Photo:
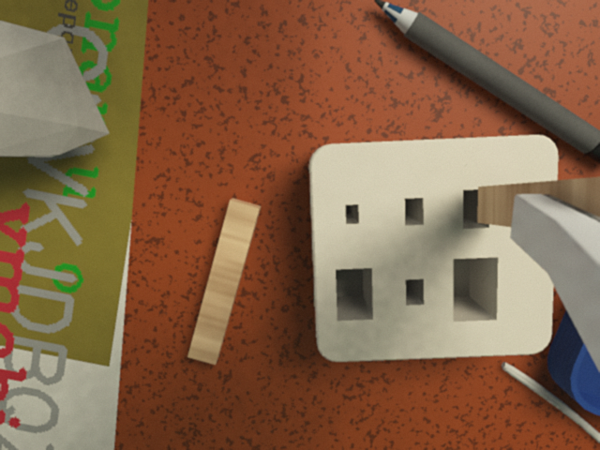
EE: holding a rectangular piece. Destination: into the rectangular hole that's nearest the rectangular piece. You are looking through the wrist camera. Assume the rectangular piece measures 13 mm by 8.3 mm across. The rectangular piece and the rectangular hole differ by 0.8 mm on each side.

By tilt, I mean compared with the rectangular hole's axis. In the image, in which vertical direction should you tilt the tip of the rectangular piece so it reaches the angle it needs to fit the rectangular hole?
Up
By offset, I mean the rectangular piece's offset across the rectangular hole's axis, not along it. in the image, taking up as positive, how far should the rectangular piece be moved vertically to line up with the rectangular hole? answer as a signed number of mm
-2.9 mm
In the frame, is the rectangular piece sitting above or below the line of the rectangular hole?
Above
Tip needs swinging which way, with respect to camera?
Toward the camera.
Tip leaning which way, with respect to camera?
Away from the camera.
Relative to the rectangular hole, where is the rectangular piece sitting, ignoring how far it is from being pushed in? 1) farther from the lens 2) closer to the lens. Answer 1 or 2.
1
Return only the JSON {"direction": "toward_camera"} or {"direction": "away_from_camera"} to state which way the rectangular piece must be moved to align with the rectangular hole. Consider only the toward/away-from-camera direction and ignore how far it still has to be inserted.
{"direction": "toward_camera"}
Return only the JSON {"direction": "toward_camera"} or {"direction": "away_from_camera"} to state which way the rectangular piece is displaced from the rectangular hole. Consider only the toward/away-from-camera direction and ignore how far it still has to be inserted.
{"direction": "away_from_camera"}
